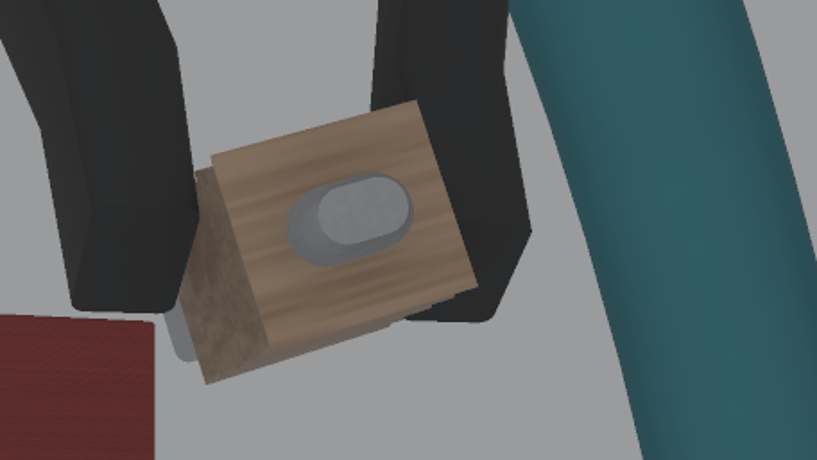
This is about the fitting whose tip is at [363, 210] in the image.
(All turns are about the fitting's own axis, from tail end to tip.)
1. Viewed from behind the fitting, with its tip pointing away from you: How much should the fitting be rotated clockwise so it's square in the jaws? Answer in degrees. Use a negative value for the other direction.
-18
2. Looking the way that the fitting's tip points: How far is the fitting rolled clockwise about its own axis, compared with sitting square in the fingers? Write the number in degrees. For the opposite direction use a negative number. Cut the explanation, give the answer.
+18
